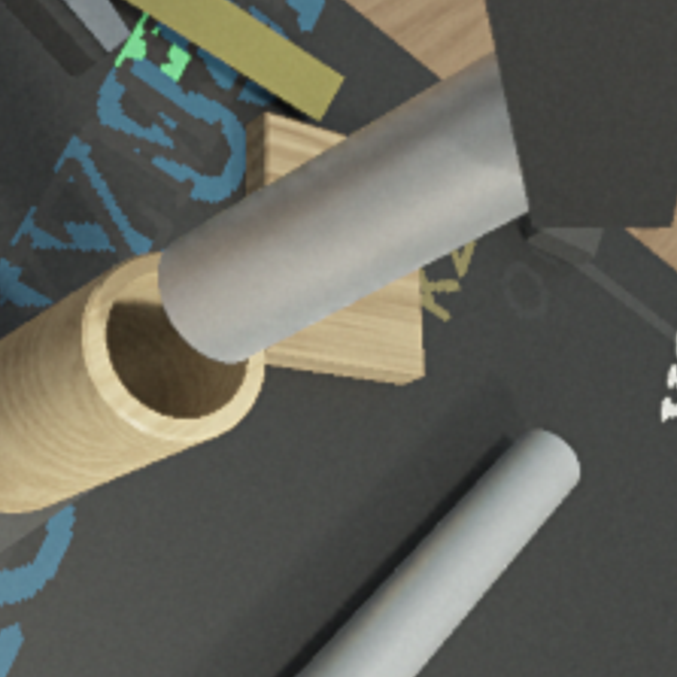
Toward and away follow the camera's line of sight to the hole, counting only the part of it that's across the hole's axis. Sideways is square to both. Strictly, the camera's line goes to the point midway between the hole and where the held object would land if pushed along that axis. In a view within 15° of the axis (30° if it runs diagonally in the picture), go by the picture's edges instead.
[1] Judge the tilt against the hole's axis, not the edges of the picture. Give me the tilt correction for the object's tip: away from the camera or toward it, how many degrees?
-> Away from the camera, 16°

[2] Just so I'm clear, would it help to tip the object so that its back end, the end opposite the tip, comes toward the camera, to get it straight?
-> Yes

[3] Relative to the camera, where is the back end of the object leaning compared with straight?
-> Away from the camera

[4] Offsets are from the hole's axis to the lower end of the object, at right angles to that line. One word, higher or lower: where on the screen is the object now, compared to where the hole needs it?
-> higher

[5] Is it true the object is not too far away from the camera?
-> Yes

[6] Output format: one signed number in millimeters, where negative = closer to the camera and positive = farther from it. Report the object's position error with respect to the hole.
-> -1.1

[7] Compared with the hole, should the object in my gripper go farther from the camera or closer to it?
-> It should go farther from the camera.
